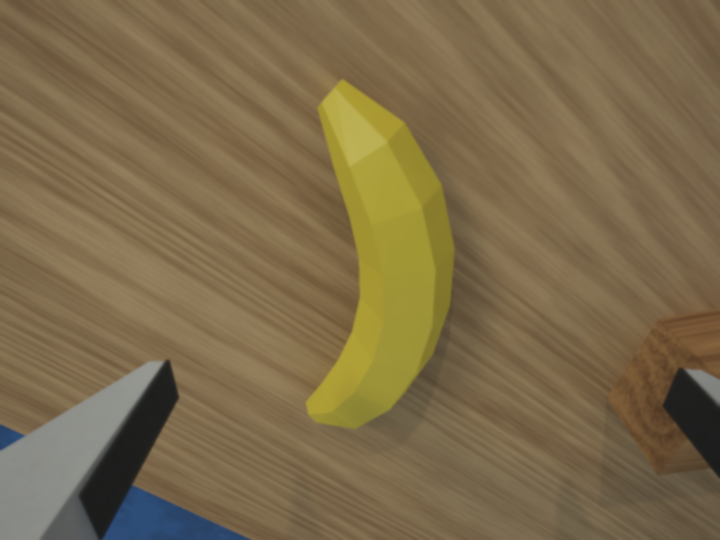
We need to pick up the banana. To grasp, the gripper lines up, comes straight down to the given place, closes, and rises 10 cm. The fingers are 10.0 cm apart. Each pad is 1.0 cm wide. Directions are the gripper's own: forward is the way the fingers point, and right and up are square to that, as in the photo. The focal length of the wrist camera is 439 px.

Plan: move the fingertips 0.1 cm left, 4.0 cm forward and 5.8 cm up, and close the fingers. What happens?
The fingers miss it, and close on air.

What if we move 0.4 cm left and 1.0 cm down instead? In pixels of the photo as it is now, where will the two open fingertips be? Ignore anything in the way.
(165, 413) and (634, 421)

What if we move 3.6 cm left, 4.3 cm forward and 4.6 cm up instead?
(62, 111) and (471, 111)

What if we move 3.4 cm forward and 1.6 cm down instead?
(232, 342) and (580, 347)
